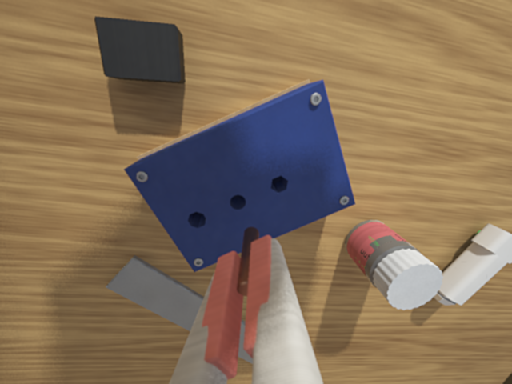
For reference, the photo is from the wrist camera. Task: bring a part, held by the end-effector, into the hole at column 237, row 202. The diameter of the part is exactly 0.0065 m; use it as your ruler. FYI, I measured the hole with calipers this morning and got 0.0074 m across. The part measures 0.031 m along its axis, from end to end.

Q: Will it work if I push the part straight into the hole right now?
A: Not yet. Swing the part's back end 8° right and 3° toward the camera, pivoting on its tip. Shift the part 0.0041 m left and 0.0099 m toward the camera. Then push it straight in.
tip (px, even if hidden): [251, 232]
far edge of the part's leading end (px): [252, 237]
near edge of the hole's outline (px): [236, 194]
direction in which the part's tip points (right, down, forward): [0.01, -0.45, 0.89]
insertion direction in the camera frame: [-0.12, -0.38, 0.92]
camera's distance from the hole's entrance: 10.6 cm
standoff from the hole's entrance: 0.0116 m
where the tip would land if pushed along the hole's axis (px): [249, 220]
